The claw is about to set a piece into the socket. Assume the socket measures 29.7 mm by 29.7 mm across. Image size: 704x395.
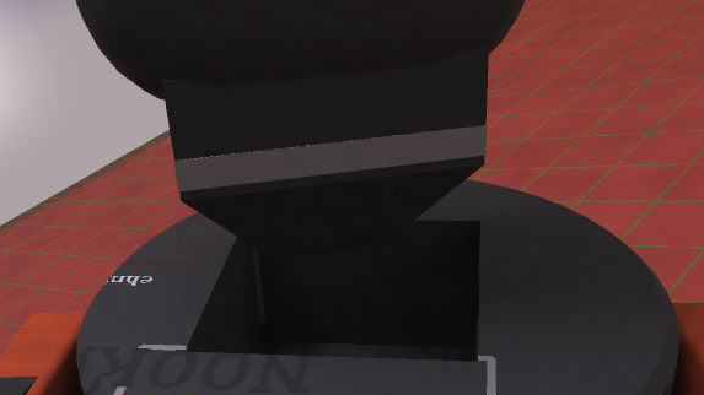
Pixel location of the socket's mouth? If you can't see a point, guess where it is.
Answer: (346, 279)

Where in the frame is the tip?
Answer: (319, 226)

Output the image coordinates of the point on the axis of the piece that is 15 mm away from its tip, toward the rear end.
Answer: (310, 93)

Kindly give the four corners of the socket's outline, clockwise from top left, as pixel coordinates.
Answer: (245, 217), (480, 221), (478, 361), (184, 351)

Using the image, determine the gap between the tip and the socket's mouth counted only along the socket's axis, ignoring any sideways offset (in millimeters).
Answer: 6.7 mm

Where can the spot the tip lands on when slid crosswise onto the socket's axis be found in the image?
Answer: (344, 227)

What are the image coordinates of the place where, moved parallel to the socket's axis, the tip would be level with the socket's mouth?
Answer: (323, 278)

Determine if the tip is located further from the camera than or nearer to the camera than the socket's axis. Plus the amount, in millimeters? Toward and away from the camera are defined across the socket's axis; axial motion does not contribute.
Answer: further, 0.6 mm

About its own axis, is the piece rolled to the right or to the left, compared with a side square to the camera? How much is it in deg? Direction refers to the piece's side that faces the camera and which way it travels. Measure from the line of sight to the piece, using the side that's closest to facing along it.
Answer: right, 7 degrees

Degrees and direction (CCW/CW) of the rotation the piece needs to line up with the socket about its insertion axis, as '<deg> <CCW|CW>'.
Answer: 18 CW

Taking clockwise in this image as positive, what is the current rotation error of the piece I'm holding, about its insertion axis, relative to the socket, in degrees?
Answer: -18°

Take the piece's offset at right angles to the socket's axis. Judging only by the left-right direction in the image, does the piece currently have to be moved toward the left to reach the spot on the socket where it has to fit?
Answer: No

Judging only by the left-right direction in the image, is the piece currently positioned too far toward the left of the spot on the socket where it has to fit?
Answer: Yes

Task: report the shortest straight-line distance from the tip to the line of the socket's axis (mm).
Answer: 2.7 mm
